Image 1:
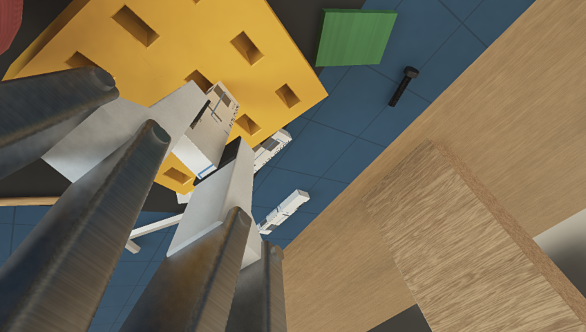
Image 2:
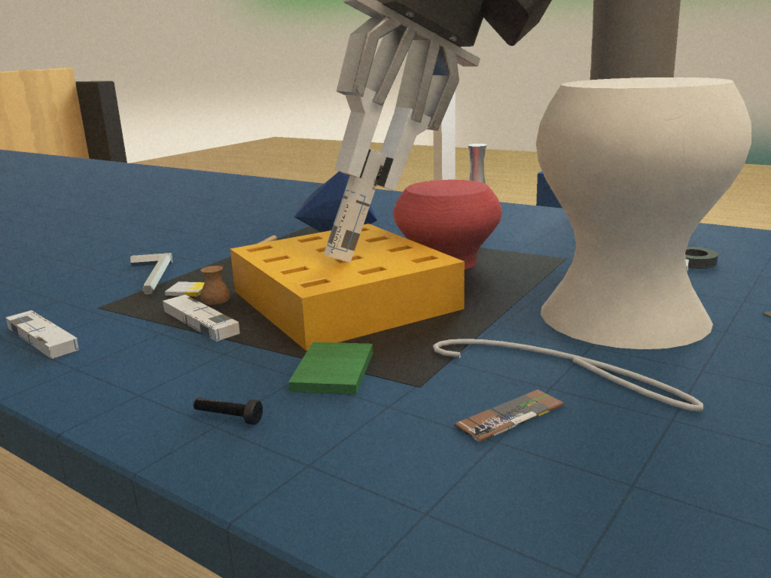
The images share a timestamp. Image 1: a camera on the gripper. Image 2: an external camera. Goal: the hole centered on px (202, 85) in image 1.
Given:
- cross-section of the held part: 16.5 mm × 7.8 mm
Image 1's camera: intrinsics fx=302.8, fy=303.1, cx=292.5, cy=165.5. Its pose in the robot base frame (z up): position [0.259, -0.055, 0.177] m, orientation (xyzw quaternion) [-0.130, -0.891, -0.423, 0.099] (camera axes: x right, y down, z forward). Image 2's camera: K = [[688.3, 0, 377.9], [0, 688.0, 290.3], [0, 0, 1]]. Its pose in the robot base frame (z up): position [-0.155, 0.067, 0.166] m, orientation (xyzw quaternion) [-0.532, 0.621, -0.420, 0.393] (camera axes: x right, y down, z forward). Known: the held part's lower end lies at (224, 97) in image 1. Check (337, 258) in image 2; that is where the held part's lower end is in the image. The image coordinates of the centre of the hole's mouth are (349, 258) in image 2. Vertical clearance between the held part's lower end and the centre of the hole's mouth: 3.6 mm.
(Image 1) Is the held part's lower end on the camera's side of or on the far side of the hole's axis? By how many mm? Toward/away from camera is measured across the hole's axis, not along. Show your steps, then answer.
Image 1: tip at (224, 97), hole at (202, 85)
Image 2: tip at (337, 258), hole at (349, 258)
Let g be the gap along the axis, d the offset away from image 1's camera, and s the offset to the right in image 1
s ≈ 10.1 mm
In image 1 it looks 7.1 mm out along the axis: 0.55 g + 0.84 d - 0.04 s = 7.1
In image 2 it looks 0.7 mm out along the axis: 0.96 g + 0.03 d - 0.29 s = 0.7
Solving: g = 3.6 mm, d = 6.6 mm
Final answer: 6.6 mm to the far side

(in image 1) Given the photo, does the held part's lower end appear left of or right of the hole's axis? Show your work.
Tip at (224, 97), hole at (202, 85)
Gap along the axis ≈ 3.6 mm
Pushed straight in, it lands at (223, 93)
Its miss has a component of 19.1 px right
Scale that way ≈ 1.89 px/mm
Offset = 19.1 / 1.89 = 10.1 mm
Final answer: Right

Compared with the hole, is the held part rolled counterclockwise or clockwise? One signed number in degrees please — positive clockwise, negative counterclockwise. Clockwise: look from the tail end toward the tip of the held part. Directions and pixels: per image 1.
1

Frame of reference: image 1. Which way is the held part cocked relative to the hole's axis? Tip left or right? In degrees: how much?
13° right

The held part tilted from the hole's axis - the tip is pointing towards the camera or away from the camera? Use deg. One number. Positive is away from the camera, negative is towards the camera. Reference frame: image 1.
21

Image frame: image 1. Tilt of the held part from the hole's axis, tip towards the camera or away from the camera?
Away
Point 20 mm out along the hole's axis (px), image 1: (206, 108)
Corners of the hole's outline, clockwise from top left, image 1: (184, 79), (196, 69), (219, 91), (208, 100)
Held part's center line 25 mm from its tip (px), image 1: (216, 111)
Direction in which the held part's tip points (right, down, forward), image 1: [-0.04, -0.48, 0.88]
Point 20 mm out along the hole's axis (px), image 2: (347, 229)
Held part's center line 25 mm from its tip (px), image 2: (349, 221)
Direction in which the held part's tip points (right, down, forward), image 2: [-0.33, 0.94, 0.11]
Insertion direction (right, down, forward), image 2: [0.04, 0.94, 0.34]
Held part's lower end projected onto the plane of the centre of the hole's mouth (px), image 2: (337, 263)
